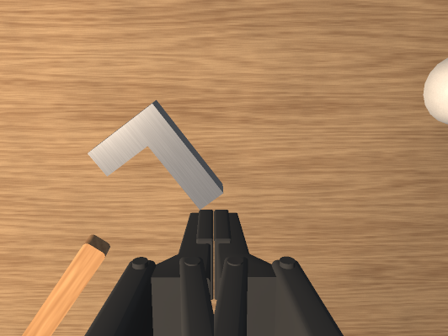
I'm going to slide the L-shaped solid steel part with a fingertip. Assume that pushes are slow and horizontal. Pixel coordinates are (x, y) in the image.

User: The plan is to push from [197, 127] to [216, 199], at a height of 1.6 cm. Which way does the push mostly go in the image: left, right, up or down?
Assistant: down

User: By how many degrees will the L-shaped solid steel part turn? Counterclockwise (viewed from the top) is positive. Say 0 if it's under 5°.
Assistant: -16
